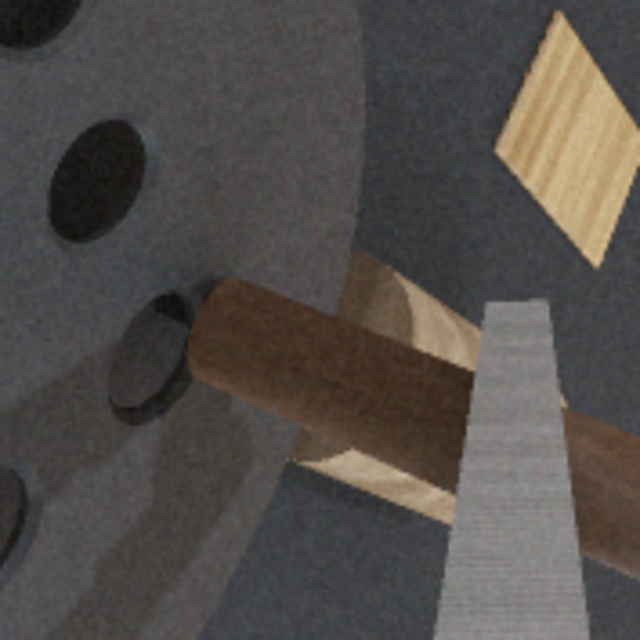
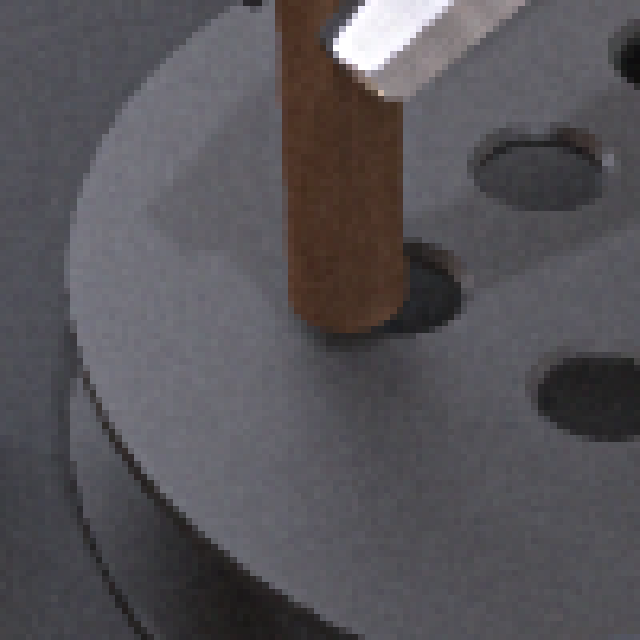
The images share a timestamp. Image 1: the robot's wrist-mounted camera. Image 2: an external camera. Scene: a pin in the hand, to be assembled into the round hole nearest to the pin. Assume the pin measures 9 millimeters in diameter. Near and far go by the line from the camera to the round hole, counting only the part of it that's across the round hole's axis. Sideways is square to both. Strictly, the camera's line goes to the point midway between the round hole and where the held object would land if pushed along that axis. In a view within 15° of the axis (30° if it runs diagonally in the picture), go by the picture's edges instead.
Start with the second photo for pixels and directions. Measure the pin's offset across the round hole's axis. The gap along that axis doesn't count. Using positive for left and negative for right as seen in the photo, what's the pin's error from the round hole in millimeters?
+3.9 mm
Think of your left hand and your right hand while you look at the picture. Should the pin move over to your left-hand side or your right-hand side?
It should move over to the right-hand side.
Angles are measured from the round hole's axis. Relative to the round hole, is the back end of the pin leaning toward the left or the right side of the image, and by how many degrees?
Toward the left side, 3 degrees
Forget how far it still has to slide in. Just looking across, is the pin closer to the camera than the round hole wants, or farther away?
closer
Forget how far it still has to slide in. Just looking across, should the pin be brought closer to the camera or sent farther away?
farther away
